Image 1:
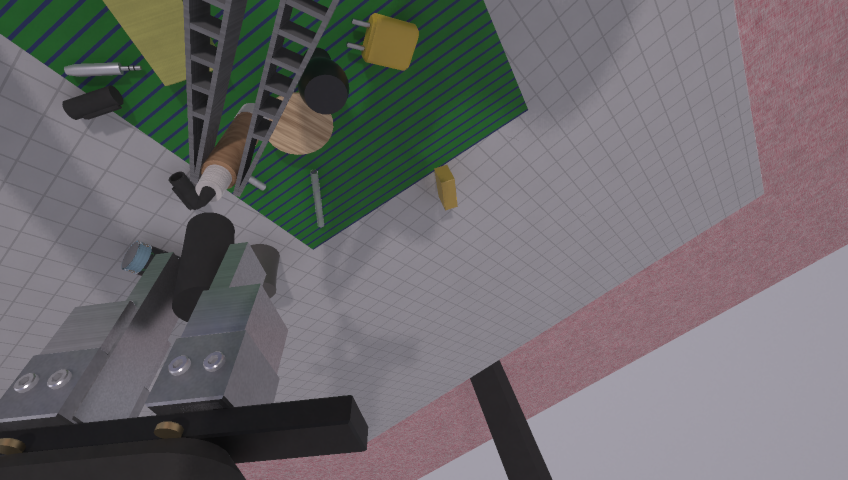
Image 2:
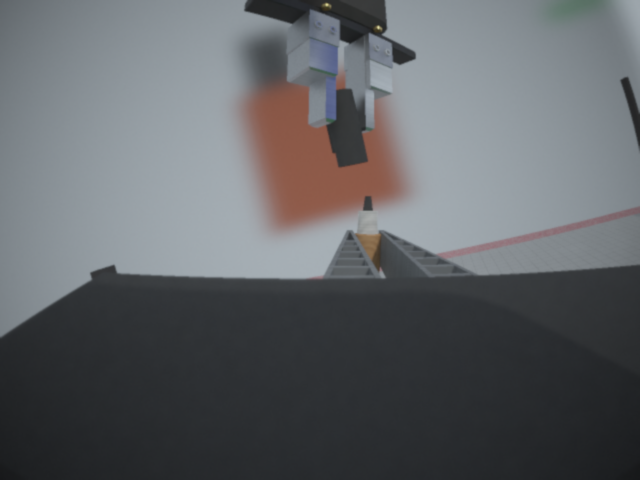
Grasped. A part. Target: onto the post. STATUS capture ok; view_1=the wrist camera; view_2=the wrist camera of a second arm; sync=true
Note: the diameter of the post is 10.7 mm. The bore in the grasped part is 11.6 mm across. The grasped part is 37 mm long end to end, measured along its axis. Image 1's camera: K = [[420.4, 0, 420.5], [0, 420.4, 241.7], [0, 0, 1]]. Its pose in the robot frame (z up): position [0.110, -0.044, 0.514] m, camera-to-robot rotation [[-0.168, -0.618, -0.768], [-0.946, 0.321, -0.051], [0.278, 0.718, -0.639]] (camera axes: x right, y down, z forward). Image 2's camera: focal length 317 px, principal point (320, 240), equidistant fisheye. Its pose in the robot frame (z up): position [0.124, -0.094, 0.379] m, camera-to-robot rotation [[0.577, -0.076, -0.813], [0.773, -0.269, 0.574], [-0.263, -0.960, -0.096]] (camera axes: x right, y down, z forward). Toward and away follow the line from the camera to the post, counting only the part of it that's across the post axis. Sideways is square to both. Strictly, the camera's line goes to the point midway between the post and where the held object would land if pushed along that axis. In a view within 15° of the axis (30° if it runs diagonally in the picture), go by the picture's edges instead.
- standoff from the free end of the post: 1.54 cm
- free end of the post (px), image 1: (201, 203)
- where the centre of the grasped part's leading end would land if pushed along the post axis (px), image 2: (353, 195)
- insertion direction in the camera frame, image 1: [-0.03, -0.66, 0.75]
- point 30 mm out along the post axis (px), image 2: (368, 138)
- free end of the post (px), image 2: (368, 195)
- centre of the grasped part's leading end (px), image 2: (353, 164)
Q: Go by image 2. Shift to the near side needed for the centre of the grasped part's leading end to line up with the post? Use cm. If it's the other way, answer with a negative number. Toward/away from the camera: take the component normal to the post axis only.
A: -0.43
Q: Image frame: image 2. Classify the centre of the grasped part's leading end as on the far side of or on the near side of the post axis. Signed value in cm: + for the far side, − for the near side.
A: -0.43
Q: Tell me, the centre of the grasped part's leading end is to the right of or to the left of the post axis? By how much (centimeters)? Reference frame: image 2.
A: left, 0.76 cm
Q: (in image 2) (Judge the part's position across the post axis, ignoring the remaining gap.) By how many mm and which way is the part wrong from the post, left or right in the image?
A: 7.6 mm left
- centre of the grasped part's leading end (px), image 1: (211, 229)
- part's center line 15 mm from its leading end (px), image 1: (208, 256)
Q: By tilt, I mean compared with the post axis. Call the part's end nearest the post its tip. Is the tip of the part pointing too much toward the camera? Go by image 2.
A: No
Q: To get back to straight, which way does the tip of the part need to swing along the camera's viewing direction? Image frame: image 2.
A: Toward the camera
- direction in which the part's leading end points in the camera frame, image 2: [0.22, 0.95, 0.24]
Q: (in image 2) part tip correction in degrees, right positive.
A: -12
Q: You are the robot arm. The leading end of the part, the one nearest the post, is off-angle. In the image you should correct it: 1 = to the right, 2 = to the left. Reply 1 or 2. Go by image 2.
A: 2
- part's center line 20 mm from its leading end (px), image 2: (344, 125)
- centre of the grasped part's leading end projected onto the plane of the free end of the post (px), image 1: (225, 204)
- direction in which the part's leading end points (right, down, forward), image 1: [-0.30, -0.61, 0.74]
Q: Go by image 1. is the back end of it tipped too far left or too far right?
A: right
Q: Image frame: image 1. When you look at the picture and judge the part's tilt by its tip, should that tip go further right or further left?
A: The tip should go further right.
